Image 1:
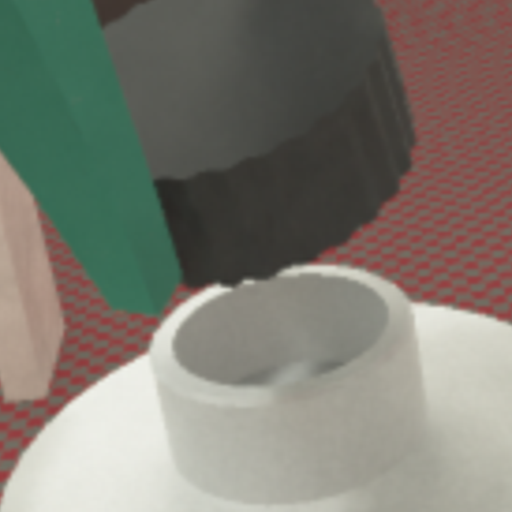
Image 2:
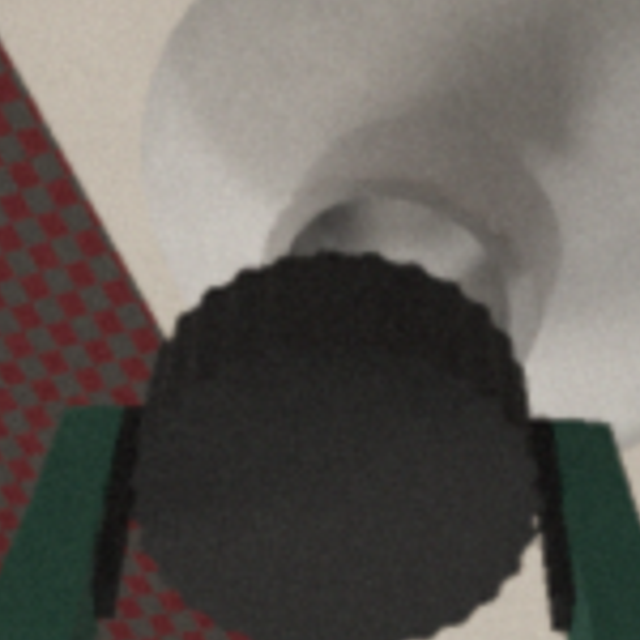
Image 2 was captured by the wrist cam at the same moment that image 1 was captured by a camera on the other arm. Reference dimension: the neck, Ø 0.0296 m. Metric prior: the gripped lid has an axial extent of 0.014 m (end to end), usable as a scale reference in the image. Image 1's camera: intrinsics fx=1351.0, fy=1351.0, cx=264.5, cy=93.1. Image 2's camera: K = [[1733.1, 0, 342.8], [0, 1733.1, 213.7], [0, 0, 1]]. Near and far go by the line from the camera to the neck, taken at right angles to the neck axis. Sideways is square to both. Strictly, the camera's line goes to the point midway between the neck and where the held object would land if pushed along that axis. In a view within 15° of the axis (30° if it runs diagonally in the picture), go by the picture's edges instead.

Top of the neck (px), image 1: (279, 326)
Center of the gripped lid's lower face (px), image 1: (252, 167)
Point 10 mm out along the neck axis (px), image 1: (264, 245)
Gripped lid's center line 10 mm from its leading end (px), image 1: (223, 93)
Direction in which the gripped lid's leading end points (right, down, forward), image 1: [0.29, 0.78, 0.56]
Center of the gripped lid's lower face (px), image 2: (337, 409)
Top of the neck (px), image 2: (394, 300)
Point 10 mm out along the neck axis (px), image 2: (365, 355)
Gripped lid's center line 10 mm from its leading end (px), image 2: (336, 479)
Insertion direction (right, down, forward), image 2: [0.31, -0.50, 0.81]
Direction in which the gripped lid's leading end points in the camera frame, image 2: [0.01, -0.52, 0.85]
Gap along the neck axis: 0.019 m
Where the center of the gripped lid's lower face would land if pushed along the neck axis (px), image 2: (396, 298)
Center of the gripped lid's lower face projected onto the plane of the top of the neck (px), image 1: (282, 327)

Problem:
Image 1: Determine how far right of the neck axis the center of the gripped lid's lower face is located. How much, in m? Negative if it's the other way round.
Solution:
0.000
